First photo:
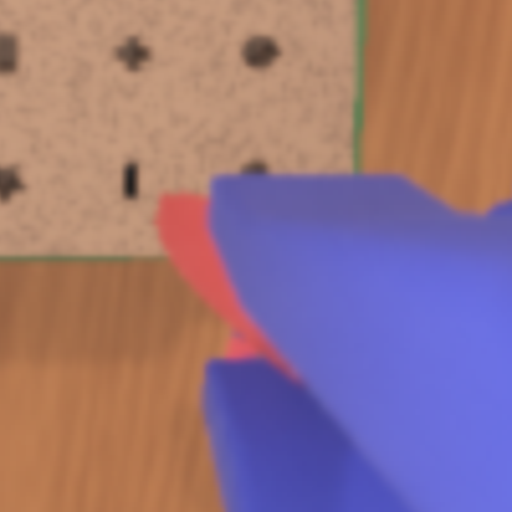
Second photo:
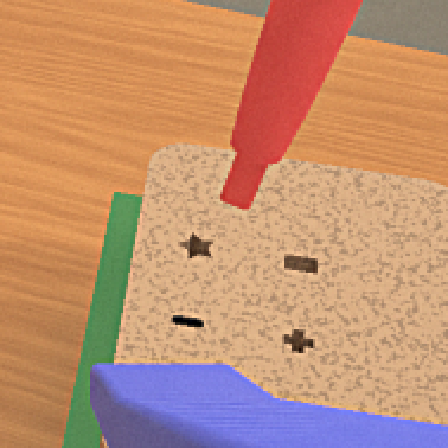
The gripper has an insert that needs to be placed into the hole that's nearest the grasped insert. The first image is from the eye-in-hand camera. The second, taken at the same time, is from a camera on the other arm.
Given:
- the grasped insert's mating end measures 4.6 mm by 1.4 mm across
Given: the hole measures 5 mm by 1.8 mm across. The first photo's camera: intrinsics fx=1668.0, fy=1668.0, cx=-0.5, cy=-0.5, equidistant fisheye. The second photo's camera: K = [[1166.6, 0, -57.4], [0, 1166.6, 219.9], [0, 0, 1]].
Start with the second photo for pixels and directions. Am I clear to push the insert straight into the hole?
No. Tilt the insert's back end 6° left and 4° away from the camera, pivoting on its tip. Roll it 12° counterclockwise, as seen from its back end. Shift the insert 2.9 mm left and 0.8 mm away from the camera. Then slide it straight in.
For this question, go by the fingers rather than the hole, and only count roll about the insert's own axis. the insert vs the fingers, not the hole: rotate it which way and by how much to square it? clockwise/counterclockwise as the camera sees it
counterclockwise, 12°
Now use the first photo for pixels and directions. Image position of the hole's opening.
x=131, y=181
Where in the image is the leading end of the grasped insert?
x=162, y=210
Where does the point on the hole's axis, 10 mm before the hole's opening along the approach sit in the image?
x=138, y=197
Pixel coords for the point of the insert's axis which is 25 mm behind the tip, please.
x=207, y=243
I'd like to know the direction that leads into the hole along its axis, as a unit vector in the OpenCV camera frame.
[-0.02, -0.11, 0.99]
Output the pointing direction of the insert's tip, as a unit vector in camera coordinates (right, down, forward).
[-0.09, -0.02, 1.00]
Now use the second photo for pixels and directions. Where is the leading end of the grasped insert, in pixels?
x=234, y=202
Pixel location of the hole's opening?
x=187, y=321
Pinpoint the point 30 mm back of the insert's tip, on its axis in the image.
x=296, y=47
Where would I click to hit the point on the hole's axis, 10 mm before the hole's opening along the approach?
x=196, y=280
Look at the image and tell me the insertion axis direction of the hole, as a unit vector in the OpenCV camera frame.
[0.01, 0.70, 0.71]
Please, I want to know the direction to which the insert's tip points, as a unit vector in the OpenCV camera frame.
[-0.06, 0.63, 0.77]
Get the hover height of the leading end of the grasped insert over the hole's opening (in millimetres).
28.7 mm
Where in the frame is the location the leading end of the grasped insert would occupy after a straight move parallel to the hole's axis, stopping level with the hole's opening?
x=204, y=329
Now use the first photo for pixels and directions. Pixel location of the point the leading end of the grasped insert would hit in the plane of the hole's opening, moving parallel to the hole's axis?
x=139, y=161
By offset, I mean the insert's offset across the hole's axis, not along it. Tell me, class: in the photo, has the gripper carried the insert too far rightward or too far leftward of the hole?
It has carried it too far rightward.
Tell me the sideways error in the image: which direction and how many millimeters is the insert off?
Right, 1.1 mm
